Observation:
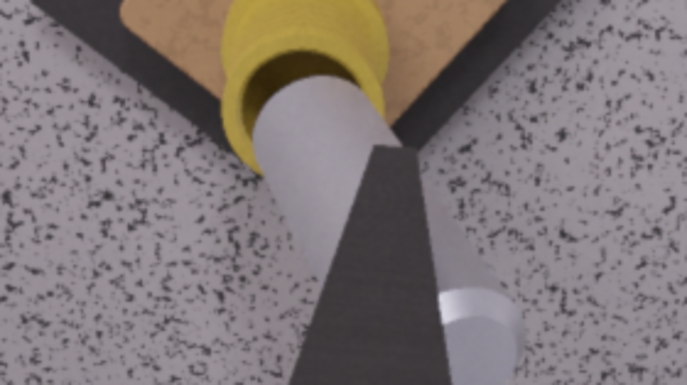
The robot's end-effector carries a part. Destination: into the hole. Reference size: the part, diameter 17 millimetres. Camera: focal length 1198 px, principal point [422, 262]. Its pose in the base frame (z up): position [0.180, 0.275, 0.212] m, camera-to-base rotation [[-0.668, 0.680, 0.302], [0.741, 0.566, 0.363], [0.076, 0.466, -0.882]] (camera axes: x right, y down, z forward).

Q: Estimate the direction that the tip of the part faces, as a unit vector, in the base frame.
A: [0.09, -0.30, -0.95]
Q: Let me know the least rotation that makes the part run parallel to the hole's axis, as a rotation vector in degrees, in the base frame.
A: [17, 5, 0]
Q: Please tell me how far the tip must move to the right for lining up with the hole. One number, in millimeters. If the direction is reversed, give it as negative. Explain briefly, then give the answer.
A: Tip at [311, 127], hole at [303, 113]
Gap along the axis ≈ 7.0 mm
Pushed straight in, it lands at [311, 109]
Its miss has a component of 7.6 px to the right
Scale that way ≈ 7.23 px/mm
Offset = 7.6 / 7.23 = 1.1 mm
So: -1.1
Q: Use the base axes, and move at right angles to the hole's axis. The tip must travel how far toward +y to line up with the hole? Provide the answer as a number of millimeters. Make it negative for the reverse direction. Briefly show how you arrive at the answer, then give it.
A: Move to the right ≈ -1.1 mm, along [-0.62, 0.79, 0.00]
Move away from the viewer ≈ 0.6 mm, along [0.79, 0.62, 0.00]
y: -1.1 × 0.79 + 0.6 × 0.62 = -0.5 mm
So: -0.5
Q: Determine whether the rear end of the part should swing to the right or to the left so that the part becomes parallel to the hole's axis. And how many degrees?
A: left, 17°
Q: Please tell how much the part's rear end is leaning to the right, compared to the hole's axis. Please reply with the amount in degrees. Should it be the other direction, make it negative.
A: 17
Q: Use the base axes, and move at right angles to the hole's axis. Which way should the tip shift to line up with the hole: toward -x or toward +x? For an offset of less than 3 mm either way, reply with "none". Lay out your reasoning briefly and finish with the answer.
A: Move to the right ≈ -1.1 mm, along [-0.62, 0.79, 0.00]
Move away from the viewer ≈ 0.6 mm, along [0.79, 0.62, 0.00]
x: -1.1 × -0.62 + 0.6 × 0.79 = 1.2 mm
So: none
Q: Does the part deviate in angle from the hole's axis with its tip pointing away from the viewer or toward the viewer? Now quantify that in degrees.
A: toward, 7°
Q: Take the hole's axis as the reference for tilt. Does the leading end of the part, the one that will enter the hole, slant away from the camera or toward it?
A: toward
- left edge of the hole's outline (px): [240, 110]
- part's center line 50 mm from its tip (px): [449, 354]
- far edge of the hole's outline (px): [302, 170]
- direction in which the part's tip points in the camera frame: [-0.35, -0.55, 0.76]
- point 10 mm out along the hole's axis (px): [302, 140]
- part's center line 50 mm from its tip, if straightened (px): [308, 316]
